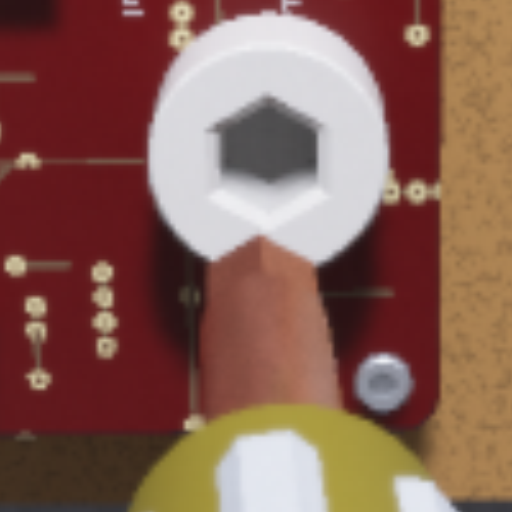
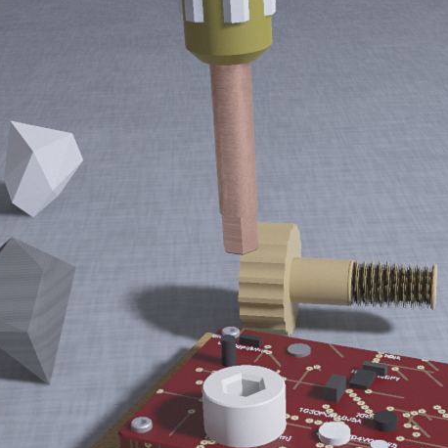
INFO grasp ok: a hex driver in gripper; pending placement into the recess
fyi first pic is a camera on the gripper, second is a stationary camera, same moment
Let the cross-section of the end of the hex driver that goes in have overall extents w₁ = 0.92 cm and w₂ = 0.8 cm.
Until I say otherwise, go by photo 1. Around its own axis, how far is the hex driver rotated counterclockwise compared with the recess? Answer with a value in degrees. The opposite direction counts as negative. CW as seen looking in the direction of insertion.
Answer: 0
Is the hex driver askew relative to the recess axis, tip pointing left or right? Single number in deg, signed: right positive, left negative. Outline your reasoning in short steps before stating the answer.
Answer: Tip at (260, 290)
30 mm back along its center line: (274, 435)
If it were straight, that would be at (254, 436)
The difference has a component of 20.6 px right
At about 15.55 px/mm, that's 20.6 / 15.55 = 1.3 mm
Its rear end leans asin(1.3 / 30) = 2° that way, so its tip points left
So: -2
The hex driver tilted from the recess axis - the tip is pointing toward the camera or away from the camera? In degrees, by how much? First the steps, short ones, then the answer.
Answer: If it were straight, the hex driver would be seen about 18° from end-on
It's seen about 18° from end-on
Its rear end leans 18 - 18 = 0°
So: 0°
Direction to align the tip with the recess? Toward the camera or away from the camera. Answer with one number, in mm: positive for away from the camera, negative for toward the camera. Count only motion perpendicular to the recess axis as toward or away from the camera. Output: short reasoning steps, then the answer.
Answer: Photo 1: tip at (260, 290), recess at (267, 163)
Photo 2: tip at (240, 248), recess at (243, 384)
Let g be the gap along the axis, d the offset away from photo 1's camera, and s the offset to the right in photo 1
s ≈ -0.2 mm
In photo 1 it looks 9.5 mm out along the axis: 0.27 g + 0.96 d = 9.5
In photo 2 it looks 32.8 mm out along the axis: 0.87 g + 0.24 d - 0.44 s = 32.8
Solving: g = 37.8 mm, d = -0.7 mm
So: +0.7
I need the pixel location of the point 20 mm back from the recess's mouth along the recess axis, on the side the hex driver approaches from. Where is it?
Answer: (265, 229)
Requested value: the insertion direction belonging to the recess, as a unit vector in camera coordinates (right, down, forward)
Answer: [0.03, -0.37, 0.93]
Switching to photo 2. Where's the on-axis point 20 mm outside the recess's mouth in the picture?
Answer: (240, 314)
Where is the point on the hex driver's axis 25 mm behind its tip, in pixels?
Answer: (235, 150)
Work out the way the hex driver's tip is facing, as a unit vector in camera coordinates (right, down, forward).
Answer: [0.04, 0.89, 0.45]
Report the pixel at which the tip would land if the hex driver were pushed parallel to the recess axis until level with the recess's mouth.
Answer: (246, 384)
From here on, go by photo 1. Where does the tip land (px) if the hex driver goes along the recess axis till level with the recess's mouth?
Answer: (265, 155)
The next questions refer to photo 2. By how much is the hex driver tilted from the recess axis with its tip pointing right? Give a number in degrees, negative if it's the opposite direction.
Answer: +1
